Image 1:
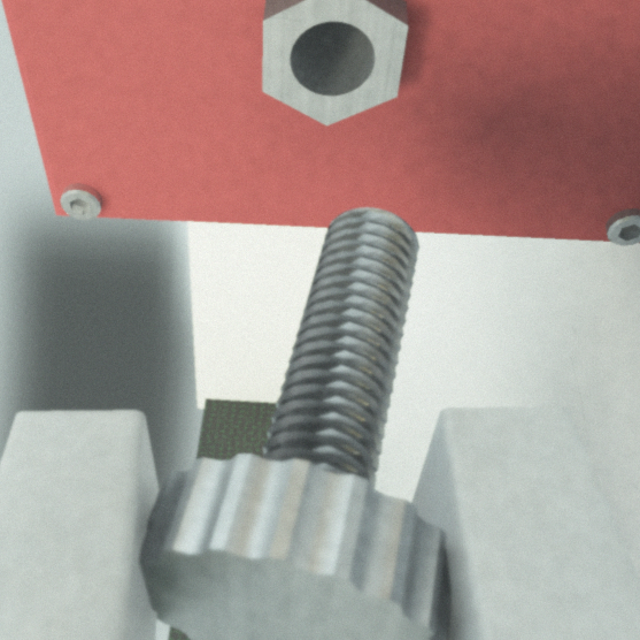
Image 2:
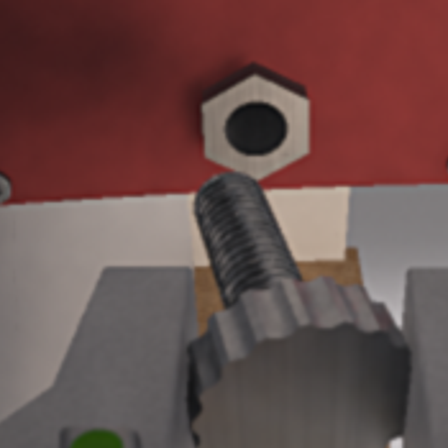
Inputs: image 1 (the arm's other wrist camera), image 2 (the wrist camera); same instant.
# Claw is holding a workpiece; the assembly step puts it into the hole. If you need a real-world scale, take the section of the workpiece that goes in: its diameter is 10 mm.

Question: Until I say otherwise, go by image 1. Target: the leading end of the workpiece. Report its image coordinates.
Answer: [372, 240]
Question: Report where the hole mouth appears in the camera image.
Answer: [332, 60]
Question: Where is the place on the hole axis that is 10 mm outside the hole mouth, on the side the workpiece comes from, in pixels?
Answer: [331, 111]
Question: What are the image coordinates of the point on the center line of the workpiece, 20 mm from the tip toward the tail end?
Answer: [335, 396]
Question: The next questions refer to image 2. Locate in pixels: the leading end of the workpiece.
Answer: [228, 201]
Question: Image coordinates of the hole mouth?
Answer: [256, 129]
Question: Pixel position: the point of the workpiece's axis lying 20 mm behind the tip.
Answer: [261, 290]
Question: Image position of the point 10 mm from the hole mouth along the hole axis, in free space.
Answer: [258, 160]
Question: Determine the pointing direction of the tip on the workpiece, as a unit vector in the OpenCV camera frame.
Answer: [-0.26, -0.63, 0.73]
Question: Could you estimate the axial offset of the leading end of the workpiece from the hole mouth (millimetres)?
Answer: 27
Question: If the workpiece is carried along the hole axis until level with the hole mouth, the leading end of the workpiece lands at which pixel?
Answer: [225, 111]
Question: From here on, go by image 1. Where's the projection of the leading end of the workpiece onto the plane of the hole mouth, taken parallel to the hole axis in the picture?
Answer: [368, 86]
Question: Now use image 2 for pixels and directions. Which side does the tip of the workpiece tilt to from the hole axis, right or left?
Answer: left
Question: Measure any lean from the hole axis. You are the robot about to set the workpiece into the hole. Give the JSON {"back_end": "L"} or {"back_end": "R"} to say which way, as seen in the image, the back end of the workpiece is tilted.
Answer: {"back_end": "R"}
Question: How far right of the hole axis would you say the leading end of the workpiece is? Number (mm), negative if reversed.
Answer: -5
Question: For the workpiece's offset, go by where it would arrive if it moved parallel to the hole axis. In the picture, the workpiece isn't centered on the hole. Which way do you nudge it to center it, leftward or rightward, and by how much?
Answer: Rightward, 5 mm
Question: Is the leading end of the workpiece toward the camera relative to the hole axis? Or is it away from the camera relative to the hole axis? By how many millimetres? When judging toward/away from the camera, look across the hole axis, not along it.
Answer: 4 mm toward
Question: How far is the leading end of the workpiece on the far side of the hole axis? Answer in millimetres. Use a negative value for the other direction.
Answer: -4
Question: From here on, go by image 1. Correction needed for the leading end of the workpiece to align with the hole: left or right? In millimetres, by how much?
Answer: 4 mm left
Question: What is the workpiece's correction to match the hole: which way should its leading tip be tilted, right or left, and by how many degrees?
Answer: Left, 10 degrees
